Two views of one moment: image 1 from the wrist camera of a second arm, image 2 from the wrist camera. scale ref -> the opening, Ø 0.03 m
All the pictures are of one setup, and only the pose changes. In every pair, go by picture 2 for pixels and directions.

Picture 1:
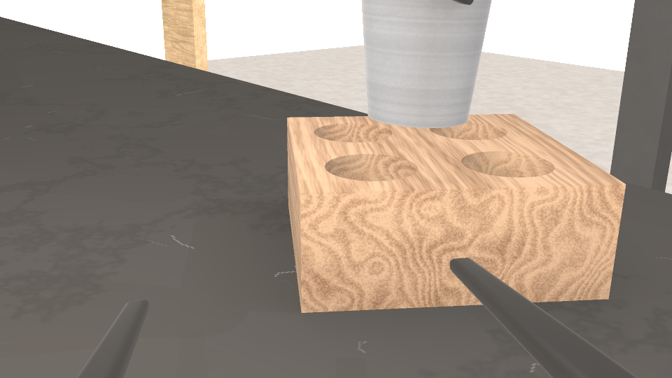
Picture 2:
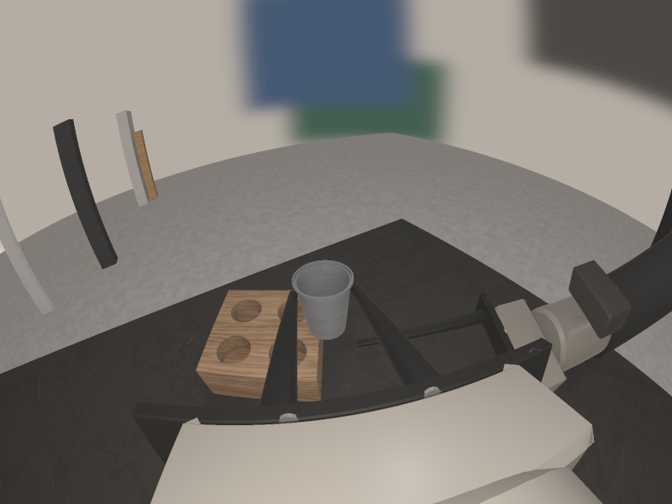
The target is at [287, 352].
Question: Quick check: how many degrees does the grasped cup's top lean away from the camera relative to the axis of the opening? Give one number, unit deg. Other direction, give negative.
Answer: 1.4
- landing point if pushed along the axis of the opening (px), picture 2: [328, 345]

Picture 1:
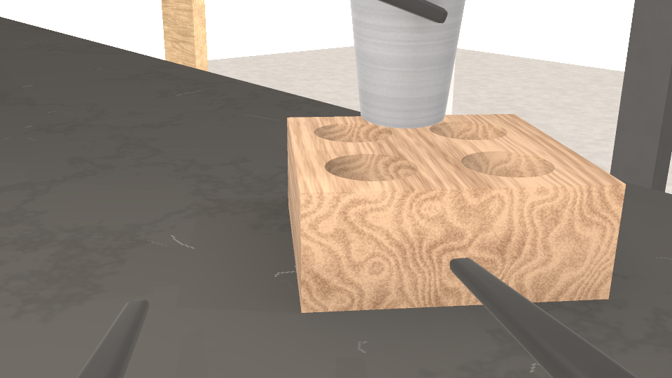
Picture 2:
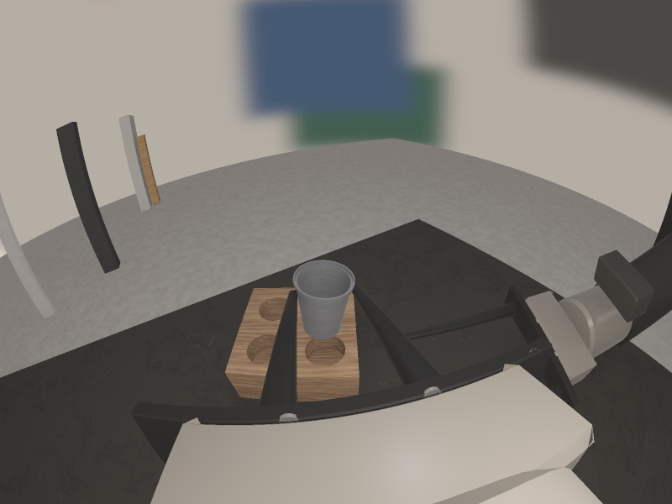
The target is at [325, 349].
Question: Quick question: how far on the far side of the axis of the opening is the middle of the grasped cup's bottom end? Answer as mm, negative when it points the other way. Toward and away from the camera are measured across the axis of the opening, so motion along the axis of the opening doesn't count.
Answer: 10
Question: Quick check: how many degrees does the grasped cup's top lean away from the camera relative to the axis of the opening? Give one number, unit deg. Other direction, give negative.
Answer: -2.0
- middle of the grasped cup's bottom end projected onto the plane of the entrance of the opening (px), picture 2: [323, 339]

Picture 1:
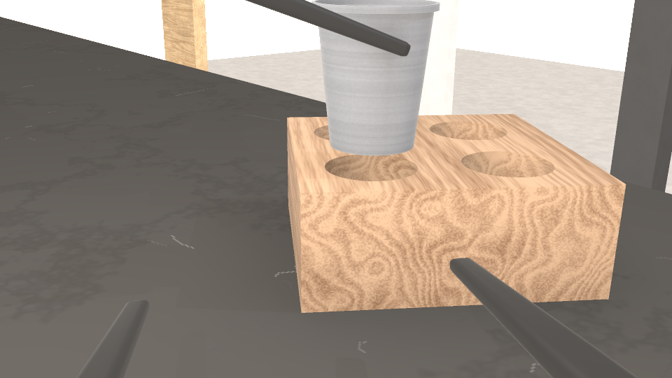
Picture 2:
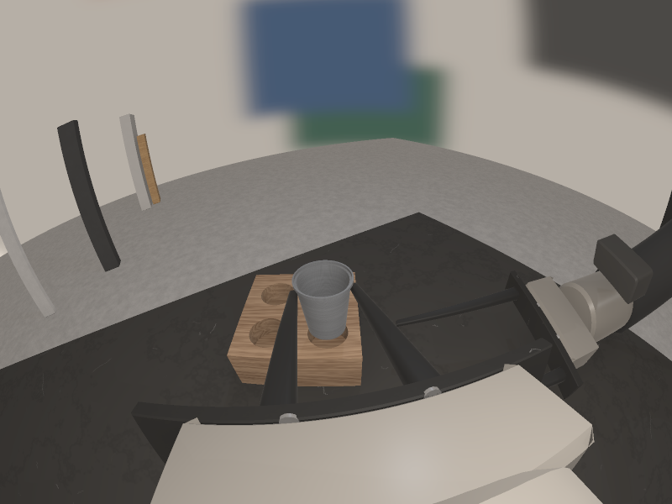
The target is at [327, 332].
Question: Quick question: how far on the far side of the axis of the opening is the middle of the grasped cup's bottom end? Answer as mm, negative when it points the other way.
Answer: 0
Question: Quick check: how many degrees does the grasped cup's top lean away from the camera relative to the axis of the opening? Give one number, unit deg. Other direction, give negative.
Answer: 0.0
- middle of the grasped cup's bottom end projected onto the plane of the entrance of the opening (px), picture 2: [327, 332]

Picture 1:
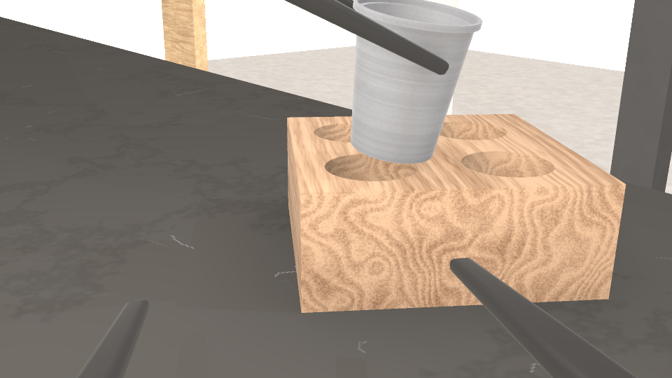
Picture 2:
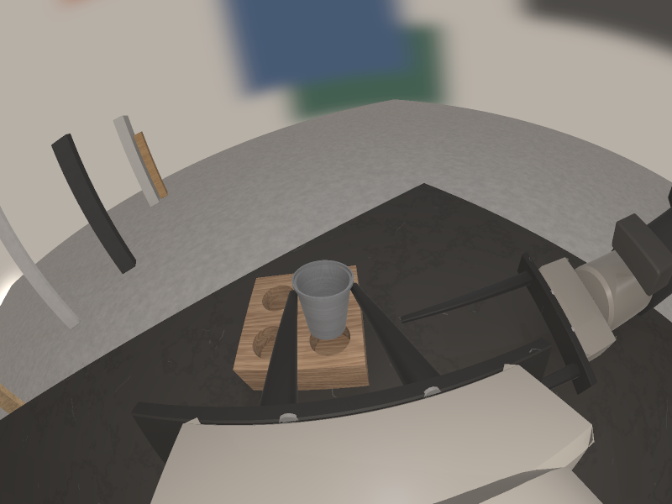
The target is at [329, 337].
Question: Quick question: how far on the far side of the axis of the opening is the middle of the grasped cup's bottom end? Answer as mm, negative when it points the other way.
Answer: 7
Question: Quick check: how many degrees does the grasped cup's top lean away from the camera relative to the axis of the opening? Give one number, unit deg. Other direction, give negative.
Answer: 4.8
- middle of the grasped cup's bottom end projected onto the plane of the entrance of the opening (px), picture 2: [328, 330]

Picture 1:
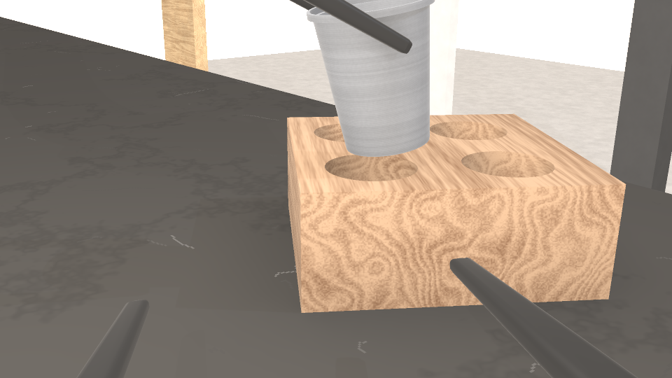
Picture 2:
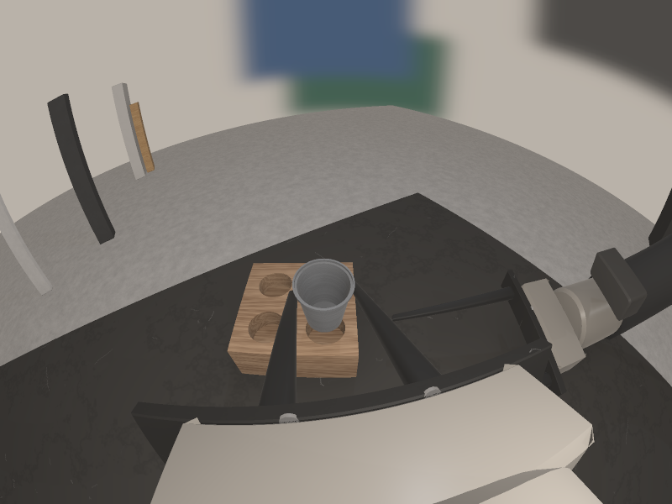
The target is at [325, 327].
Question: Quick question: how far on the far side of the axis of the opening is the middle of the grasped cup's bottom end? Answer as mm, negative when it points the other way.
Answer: 5
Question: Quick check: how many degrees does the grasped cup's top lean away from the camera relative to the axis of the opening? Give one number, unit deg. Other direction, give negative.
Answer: -9.5
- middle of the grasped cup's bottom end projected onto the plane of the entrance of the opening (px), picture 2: [324, 322]

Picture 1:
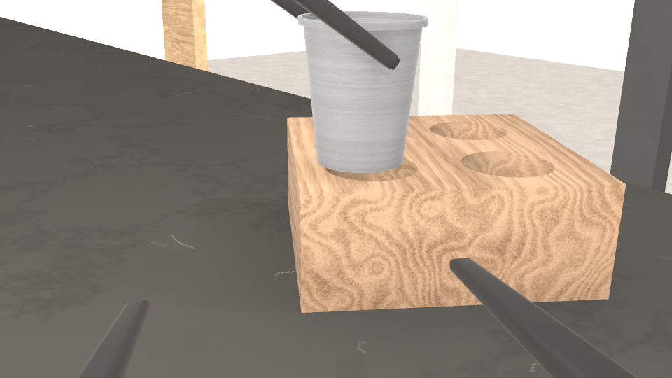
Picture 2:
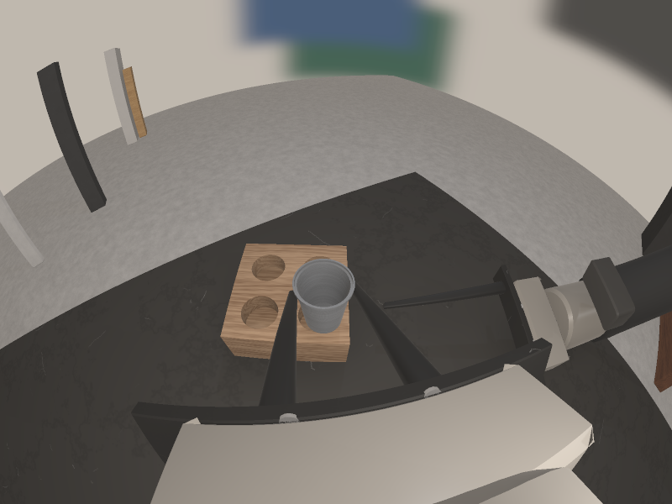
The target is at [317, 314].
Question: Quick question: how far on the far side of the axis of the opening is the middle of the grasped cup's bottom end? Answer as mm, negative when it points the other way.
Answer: -5
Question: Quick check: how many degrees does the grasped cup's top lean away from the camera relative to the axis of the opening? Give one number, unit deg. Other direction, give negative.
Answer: 0.0
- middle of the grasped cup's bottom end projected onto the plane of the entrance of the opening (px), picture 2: [323, 319]
